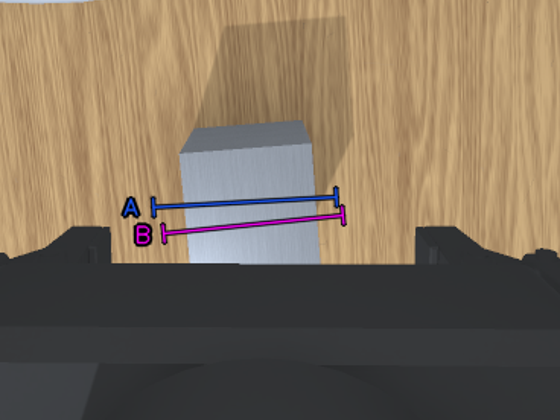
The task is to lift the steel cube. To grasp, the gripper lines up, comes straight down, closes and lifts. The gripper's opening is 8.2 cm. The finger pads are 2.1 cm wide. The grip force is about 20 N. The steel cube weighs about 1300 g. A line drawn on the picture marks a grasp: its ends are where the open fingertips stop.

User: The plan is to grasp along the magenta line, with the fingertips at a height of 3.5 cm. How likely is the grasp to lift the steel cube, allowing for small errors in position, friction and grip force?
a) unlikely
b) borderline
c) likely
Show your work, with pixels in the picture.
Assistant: Open fingertips: (163, 233) and (342, 215)
Way in: clear.
The fingers overlap it by 2.0 cm from their tips.
Width at the pads: 5.5 cm
Once gripped, the pads press on it head-on.
Weight: about 1300 g
Center of mass: (251, 193), 1.2 cm horizontally from the middle of where it's gripped
The pads can hold that.
Answer: c
